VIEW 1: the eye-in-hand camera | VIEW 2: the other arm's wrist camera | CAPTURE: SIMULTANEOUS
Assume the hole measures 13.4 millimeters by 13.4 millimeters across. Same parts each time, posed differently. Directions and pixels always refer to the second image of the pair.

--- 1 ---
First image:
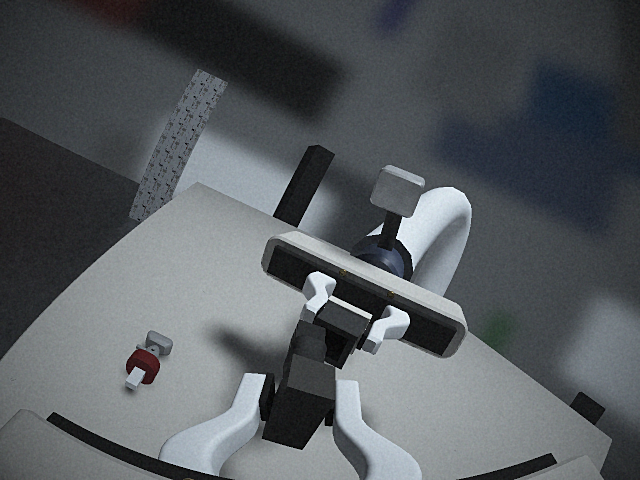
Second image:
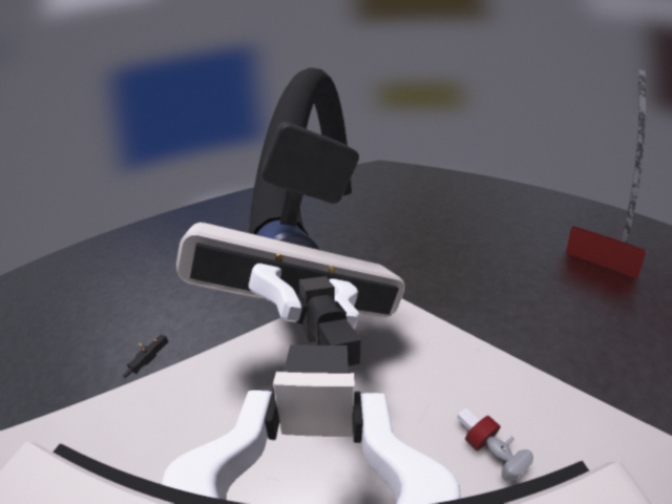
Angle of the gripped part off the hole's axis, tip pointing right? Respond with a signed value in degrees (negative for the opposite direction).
18.3

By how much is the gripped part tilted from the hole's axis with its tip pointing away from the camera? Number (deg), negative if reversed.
-0.9

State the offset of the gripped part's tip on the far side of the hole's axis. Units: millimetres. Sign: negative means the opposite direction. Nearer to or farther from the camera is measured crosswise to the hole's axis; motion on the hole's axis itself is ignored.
-2.8

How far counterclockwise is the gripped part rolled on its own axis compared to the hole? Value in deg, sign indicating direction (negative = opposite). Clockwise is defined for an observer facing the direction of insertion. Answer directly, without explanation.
-1.2

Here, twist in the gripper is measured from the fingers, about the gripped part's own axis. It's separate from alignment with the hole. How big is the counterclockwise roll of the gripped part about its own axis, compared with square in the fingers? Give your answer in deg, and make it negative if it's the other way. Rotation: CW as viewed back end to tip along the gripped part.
-19.1

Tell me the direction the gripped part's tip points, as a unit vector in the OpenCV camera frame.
[0.31, 0.25, -0.92]

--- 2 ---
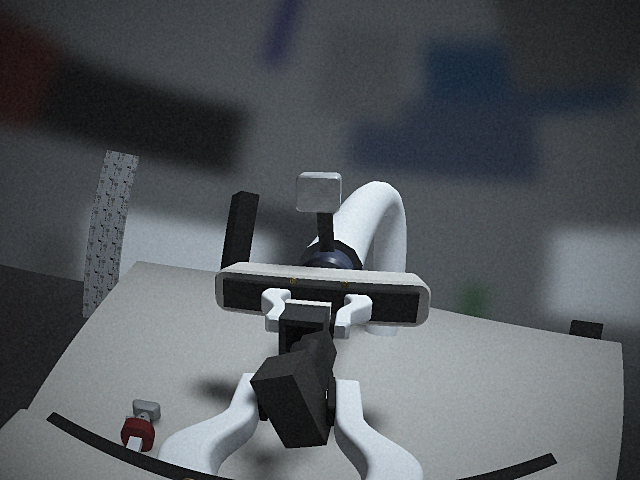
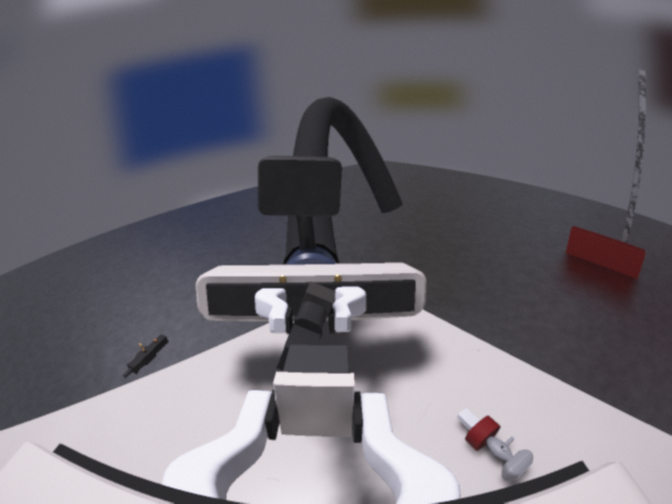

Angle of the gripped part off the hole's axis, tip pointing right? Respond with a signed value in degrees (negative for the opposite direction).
-4.2

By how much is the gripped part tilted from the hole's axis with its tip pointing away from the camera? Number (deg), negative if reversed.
-0.8

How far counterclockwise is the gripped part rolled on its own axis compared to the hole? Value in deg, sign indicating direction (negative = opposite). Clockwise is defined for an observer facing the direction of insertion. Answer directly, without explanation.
22.3

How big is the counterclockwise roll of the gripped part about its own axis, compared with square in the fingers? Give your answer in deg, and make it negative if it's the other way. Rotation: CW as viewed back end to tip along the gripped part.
22.1

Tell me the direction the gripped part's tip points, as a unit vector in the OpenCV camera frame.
[-0.08, 0.24, -0.97]

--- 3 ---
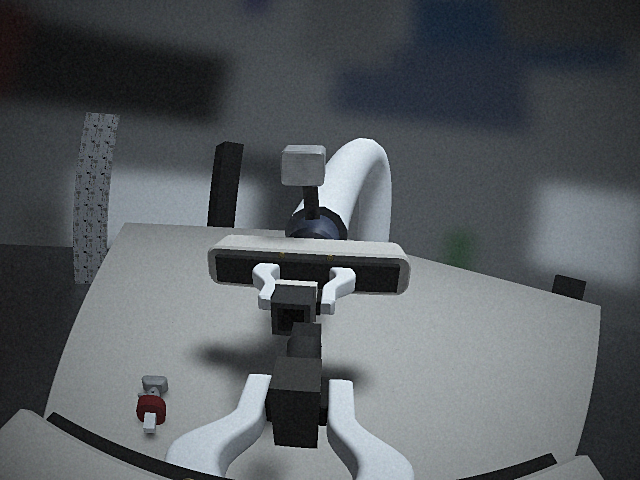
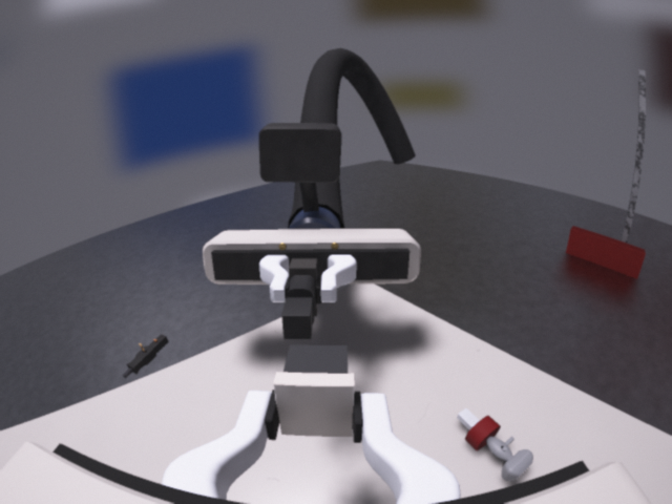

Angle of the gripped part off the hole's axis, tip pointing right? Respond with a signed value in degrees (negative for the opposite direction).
1.7

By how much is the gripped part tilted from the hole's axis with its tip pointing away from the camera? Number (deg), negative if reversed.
1.2

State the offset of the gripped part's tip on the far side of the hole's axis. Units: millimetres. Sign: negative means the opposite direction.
-3.8

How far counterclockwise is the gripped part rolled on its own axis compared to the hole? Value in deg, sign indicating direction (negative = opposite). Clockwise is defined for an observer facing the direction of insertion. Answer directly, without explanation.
0.0

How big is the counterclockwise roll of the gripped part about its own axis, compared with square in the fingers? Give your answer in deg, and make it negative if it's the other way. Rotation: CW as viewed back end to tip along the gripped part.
0.0

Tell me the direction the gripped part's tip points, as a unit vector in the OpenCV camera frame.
[0.02, 0.29, -0.96]
